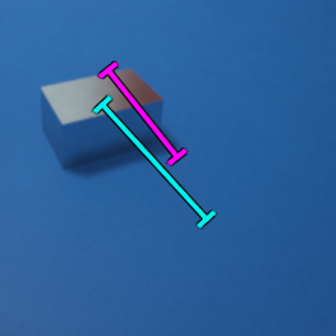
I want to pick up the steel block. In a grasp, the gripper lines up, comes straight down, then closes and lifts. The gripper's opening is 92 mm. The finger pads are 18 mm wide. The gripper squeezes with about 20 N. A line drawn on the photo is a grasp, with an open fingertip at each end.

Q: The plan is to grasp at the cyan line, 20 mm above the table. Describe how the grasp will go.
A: A finger hits the steel block on the way in.
